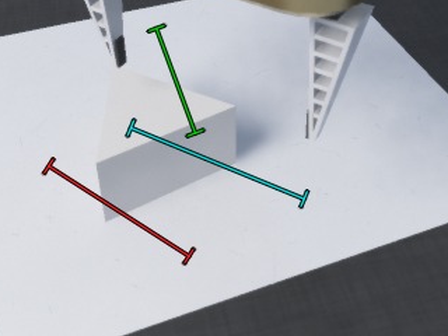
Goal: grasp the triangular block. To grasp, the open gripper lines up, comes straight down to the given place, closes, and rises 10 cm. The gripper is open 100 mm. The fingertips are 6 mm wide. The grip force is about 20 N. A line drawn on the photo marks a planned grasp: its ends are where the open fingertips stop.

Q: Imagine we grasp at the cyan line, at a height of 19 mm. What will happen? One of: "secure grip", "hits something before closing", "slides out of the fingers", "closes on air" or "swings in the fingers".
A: hits something before closing
